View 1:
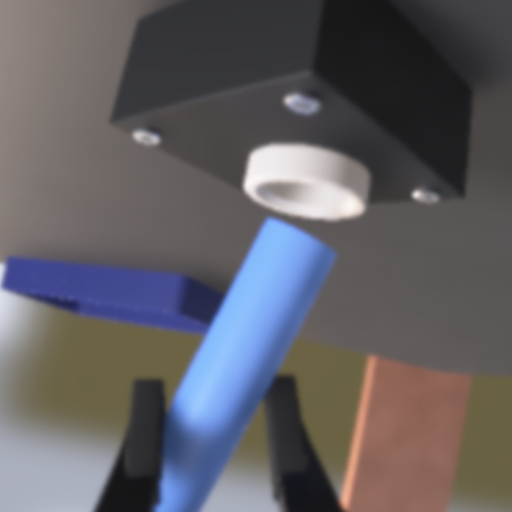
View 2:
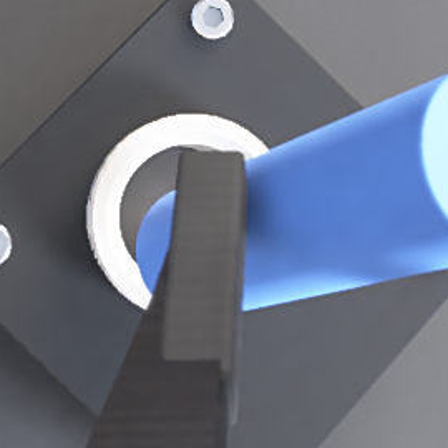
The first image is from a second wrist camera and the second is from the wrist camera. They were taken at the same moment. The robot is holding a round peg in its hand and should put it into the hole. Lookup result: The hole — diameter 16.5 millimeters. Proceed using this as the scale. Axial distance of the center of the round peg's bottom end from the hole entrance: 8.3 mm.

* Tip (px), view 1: [302, 237]
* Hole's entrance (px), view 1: [305, 199]
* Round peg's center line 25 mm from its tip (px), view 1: [238, 360]
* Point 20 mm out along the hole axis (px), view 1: [286, 302]
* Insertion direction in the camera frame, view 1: [0.20, -0.97, 0.15]
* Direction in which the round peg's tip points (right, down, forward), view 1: [0.46, -0.89, -0.03]
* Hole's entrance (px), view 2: [191, 215]
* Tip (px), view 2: [197, 251]
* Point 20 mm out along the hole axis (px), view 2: [214, 221]
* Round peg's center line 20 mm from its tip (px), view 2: [278, 226]
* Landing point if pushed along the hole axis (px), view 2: [189, 248]
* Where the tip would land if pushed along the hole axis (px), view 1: [309, 194]
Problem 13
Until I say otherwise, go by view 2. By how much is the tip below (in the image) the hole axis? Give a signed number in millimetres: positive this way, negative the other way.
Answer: +4
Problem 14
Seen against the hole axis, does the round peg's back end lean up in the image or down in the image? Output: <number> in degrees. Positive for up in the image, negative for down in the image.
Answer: +9.6
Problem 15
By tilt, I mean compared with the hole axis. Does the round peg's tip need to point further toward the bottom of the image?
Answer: No
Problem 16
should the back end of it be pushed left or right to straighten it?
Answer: left
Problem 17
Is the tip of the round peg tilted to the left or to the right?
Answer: The tip is tilted to the left.
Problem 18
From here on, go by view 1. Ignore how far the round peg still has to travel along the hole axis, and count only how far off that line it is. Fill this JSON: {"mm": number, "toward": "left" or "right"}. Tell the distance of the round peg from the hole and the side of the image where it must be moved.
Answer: {"mm": 1, "toward": "left"}
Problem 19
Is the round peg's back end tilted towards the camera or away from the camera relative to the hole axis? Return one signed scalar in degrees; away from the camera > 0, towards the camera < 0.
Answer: +8.2
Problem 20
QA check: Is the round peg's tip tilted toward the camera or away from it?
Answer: The tip is tilted 8.2° toward the camera.
